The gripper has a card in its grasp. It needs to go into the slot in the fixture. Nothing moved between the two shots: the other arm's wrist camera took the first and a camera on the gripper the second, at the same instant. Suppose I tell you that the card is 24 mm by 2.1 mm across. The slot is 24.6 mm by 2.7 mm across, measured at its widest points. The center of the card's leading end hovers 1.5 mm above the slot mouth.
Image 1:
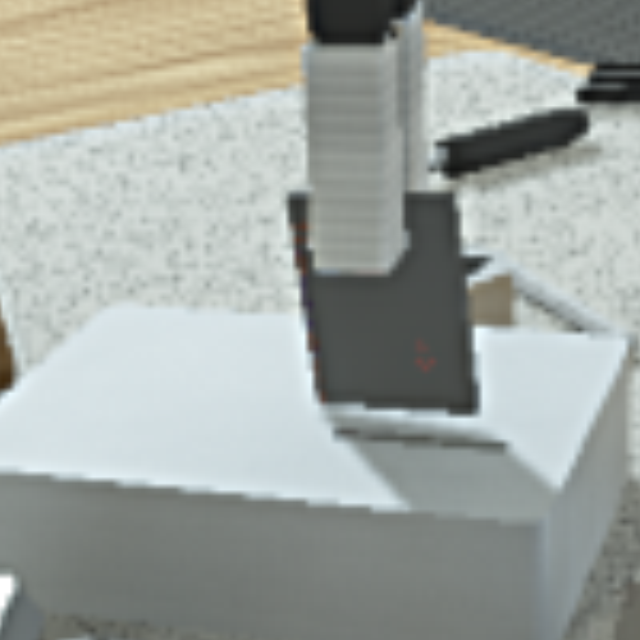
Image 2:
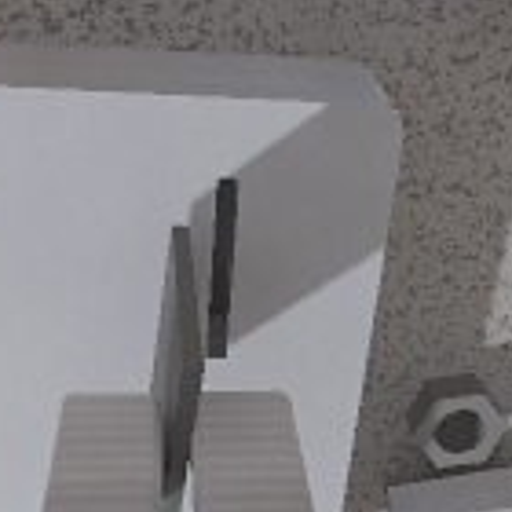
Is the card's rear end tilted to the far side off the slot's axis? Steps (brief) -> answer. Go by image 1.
If it were straight, the card would be seen about 65° from end-on
It's seen about 63° from end-on
Its rear end leans 65 - 63 = 2° to the near side, so its leading end points to the far side
Answer: No
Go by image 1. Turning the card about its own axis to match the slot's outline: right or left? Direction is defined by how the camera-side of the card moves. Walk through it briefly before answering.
Across its leading end, its midline runs from [319, 401] to [478, 413]
Matched to the slot, that would run from [317, 405] to [481, 410]
So it's rolled about 5° left
Answer: Right
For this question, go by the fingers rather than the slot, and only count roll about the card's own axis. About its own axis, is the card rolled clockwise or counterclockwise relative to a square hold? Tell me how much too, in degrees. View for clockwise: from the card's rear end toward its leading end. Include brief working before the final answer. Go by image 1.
Across its leading end, its midline runs from [319, 401] to [478, 413]
Square in the fingers, that would run from [316, 407] to [482, 408]
So it's rolled about 8° clockwise
Answer: Clockwise, 8 degrees
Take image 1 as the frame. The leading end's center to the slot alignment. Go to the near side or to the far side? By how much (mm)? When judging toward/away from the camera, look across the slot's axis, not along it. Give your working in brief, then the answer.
Image 1: leading end at [397, 407], slot at [419, 440]
Image 2: leading end at [168, 311], slot at [221, 272]
Let g be the gap along the axis, d the offset away from image 1's camera, and s the offset to the right in image 1
s ≈ -2.7 mm
In image 1 it looks 4.7 mm out along the axis: 0.9 g + 0.43 d = 4.7
In image 2 it looks -7.1 mm across the axis (right is positive): -0.98 d - 0.2 s = -7.1
Solving: g = 1.5 mm, d = 7.8 mm
Answer: Near side, 7.8 mm
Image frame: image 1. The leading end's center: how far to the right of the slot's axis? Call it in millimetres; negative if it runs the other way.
-2.7
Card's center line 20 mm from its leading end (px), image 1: [380, 276]
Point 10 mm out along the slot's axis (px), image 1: [416, 372]
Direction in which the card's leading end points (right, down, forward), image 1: [0.14, 0.89, 0.43]
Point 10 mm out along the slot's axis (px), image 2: [223, 308]
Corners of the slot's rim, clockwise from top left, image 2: [217, 177], [239, 178], [225, 358], [205, 357]
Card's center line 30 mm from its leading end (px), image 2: [177, 456]
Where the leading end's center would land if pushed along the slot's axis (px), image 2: [168, 306]
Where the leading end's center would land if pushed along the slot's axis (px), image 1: [398, 417]
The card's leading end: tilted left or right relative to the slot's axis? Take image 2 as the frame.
Left
